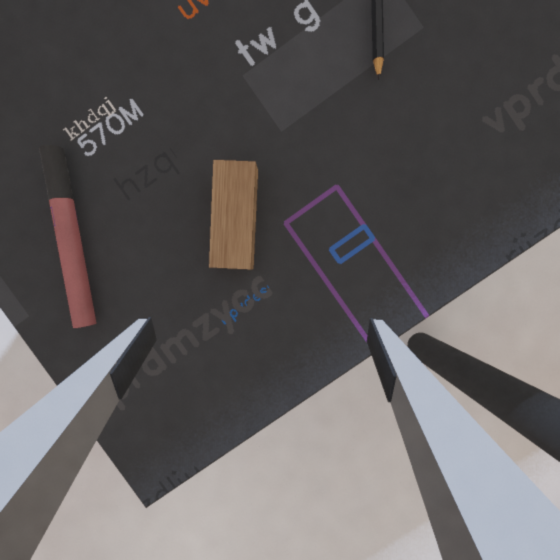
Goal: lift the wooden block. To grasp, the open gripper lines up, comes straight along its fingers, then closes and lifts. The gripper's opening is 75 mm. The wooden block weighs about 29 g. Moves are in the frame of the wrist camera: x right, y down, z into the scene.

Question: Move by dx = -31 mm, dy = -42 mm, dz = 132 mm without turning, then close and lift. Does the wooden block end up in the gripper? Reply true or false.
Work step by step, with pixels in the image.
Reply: Open fingertips: [182, 248] and [279, 247]
Their height above the table: 9 mm
Way in: clear.
The fingers overlap it by 14 mm from their tips.
Width at the pads: 31 mm
Once gripped, the pads press on it head-on.
Weight: about 29 g
Center of mass: [234, 217]
The pads can hold that.
Answer: true
